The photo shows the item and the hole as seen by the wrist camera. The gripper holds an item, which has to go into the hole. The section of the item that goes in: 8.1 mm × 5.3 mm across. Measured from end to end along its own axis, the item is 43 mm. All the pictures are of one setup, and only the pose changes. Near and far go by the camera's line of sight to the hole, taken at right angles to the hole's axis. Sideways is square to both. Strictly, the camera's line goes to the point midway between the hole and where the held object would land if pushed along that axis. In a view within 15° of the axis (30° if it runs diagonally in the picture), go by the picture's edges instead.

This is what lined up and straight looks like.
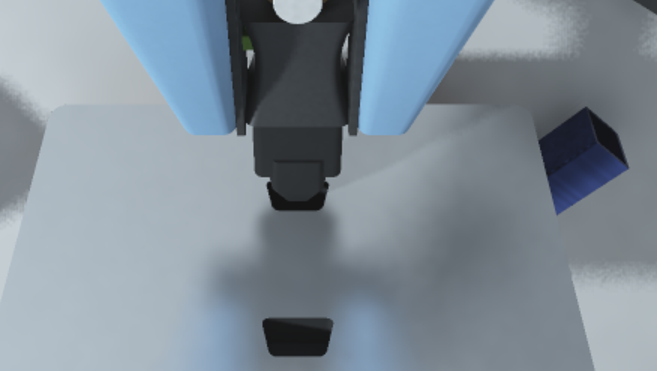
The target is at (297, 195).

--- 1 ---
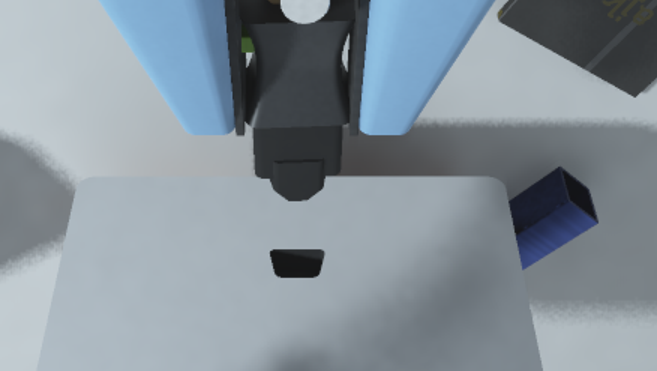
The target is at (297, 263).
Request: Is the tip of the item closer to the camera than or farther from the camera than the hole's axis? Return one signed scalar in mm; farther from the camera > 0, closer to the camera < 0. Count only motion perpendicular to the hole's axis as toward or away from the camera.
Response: -3.8

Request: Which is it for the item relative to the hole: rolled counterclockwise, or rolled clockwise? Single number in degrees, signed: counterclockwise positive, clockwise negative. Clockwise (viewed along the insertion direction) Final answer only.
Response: 3
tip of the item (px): (297, 194)
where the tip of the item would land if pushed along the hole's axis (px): (297, 282)

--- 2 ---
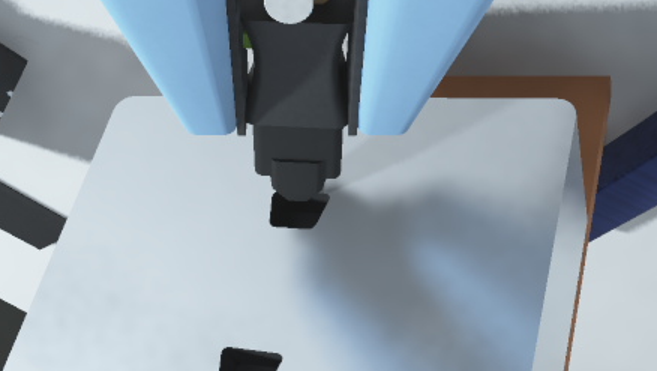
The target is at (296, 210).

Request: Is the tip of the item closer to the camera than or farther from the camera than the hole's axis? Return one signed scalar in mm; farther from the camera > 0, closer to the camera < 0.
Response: 1.4

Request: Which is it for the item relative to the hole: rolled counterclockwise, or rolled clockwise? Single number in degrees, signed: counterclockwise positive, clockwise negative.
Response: 13
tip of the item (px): (298, 194)
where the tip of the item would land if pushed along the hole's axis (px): (300, 198)

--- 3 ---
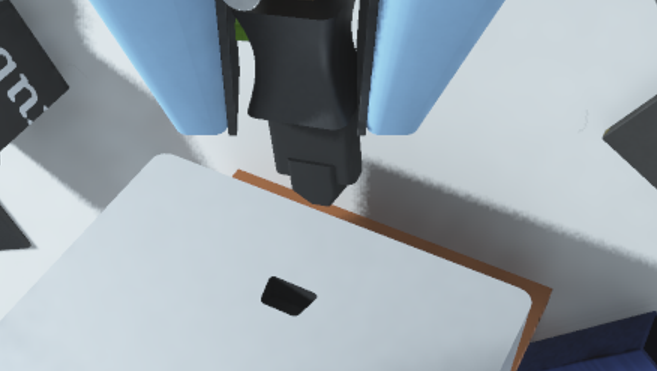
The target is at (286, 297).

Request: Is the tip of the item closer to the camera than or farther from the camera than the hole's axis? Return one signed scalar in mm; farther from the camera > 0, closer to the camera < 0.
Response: -2.7

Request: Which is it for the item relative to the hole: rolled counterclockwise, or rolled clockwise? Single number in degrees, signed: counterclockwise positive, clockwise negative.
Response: 7
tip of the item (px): (322, 199)
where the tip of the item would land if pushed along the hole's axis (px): (319, 311)

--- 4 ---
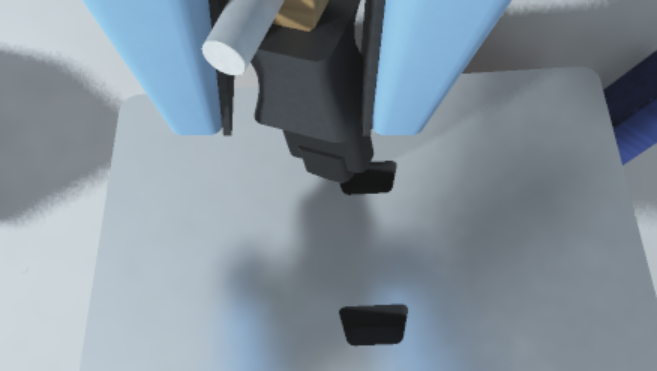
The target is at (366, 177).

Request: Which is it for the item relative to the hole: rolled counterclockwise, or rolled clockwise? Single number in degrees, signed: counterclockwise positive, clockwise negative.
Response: -25
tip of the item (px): (337, 174)
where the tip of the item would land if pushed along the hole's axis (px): (337, 179)

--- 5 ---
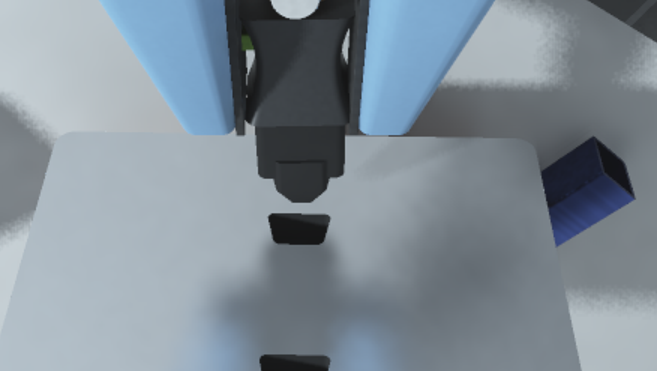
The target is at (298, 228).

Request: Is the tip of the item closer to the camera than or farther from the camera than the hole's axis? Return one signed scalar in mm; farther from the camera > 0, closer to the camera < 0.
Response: 2.8

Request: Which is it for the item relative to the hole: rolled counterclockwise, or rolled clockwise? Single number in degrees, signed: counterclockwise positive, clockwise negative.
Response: 1
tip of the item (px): (301, 196)
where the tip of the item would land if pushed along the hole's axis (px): (301, 213)

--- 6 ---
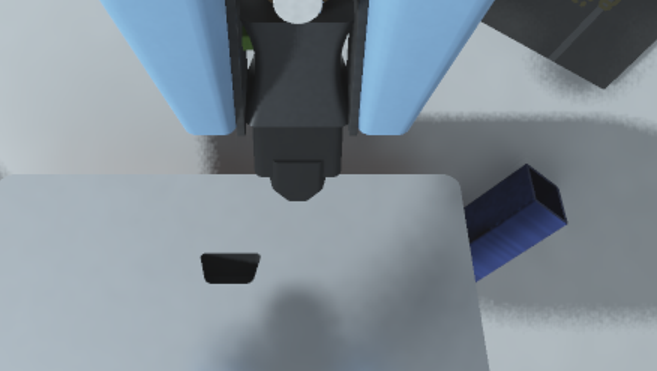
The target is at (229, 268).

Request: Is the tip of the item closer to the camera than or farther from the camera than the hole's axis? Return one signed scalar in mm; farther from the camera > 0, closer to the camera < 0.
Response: 3.5

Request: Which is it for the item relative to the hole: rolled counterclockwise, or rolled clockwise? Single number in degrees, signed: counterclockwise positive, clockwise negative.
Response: 0
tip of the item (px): (297, 194)
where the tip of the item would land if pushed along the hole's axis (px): (297, 246)

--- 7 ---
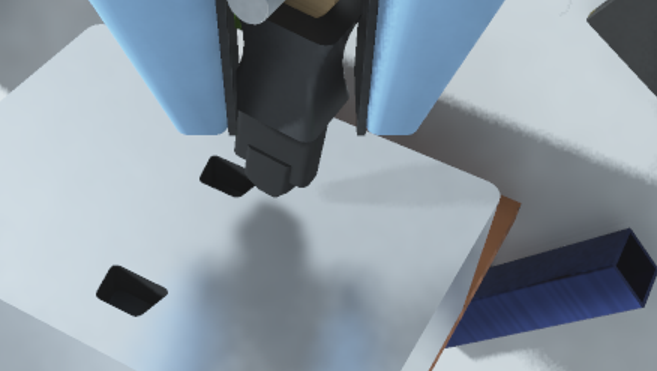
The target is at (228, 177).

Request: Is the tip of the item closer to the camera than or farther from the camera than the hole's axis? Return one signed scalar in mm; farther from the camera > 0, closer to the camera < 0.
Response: -3.7

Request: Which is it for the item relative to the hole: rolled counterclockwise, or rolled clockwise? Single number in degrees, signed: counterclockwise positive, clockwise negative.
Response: 0
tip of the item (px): (270, 188)
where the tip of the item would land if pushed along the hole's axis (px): (270, 198)
